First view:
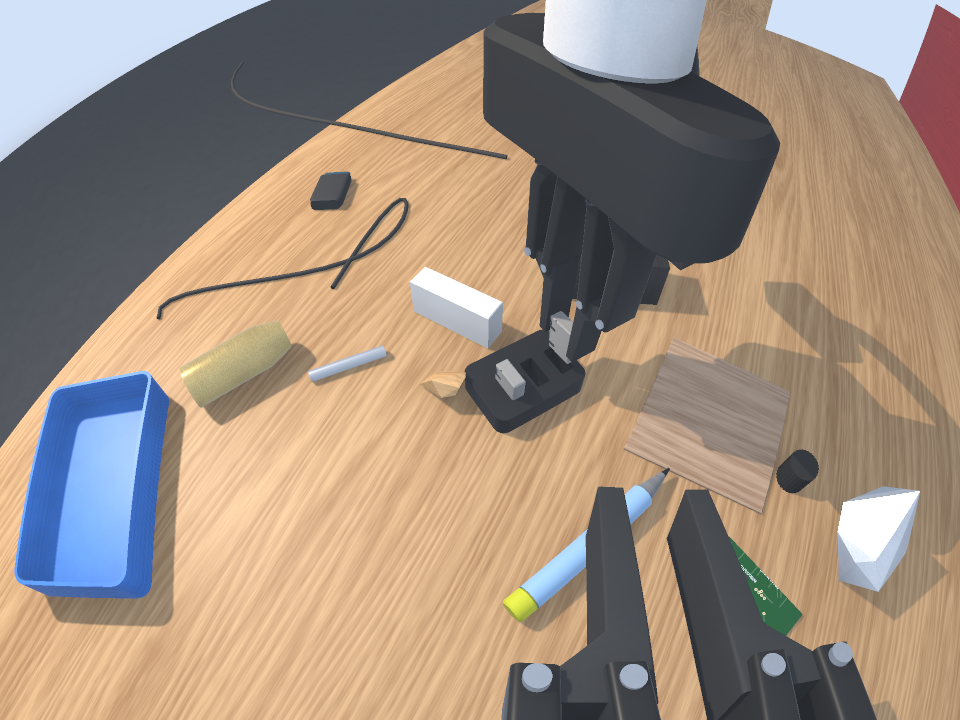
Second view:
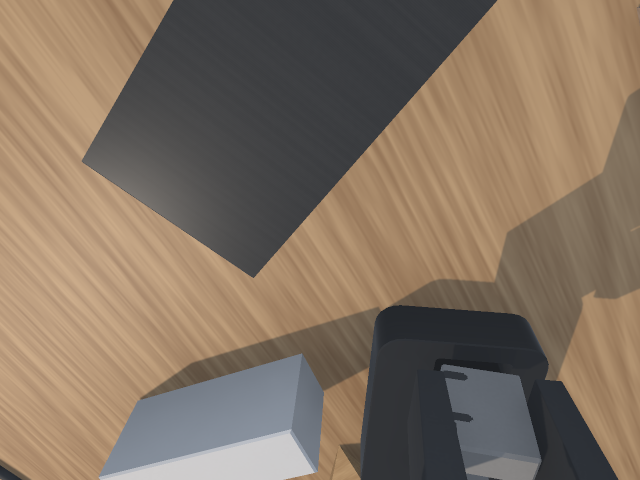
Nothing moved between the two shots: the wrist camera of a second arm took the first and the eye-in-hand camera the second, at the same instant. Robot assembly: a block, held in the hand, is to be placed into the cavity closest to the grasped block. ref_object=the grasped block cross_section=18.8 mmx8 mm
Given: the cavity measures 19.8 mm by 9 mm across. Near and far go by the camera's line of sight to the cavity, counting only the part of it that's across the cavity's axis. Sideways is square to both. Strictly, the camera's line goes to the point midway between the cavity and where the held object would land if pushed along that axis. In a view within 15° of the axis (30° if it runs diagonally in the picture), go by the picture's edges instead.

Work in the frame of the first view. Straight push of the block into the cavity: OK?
Not yet. Swing the block's back end 4 degrees to the right and 4 degrees toward the viewer, pivoting on its leading end. Shift the block 1.9 mm to the left and 2.1 mm toward the viewer. Then guide it straight in.
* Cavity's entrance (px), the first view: (558, 359)
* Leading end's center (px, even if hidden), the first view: (563, 352)
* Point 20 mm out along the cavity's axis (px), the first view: (562, 338)
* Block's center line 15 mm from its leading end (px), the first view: (564, 334)
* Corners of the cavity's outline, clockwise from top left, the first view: (542, 351), (554, 345), (573, 367), (562, 374)
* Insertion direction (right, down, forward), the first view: [-0.01, 0.60, 0.80]
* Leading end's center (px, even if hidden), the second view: (477, 379)
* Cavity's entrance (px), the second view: (471, 374)
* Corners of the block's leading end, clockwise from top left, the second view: (444, 364), (516, 375), (509, 394), (440, 384)
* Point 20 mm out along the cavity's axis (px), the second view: (489, 436)
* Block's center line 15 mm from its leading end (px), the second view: (484, 427)
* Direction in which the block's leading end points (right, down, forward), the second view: [0.17, -0.46, 0.87]
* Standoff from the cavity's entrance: 5.1 mm
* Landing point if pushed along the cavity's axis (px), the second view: (473, 365)
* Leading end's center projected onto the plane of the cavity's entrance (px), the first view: (561, 357)
